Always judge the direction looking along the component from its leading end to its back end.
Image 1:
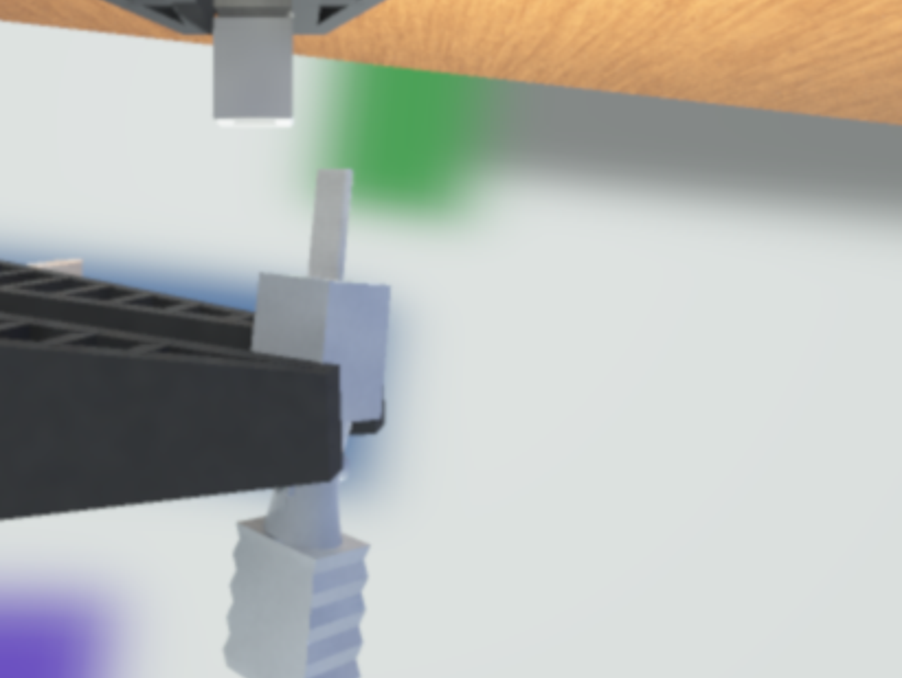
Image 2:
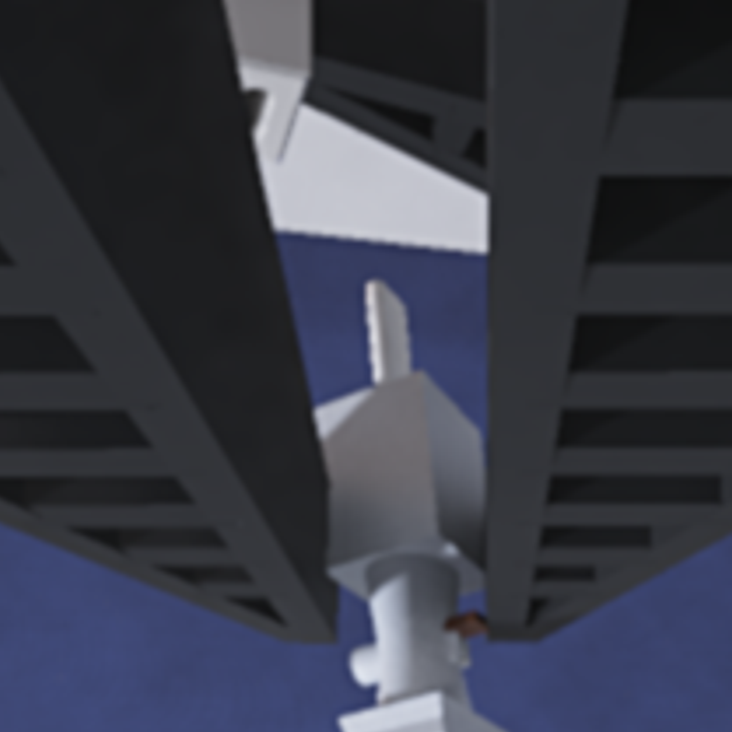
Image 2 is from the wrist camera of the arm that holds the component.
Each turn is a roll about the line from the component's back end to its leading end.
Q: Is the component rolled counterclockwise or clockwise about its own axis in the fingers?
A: clockwise
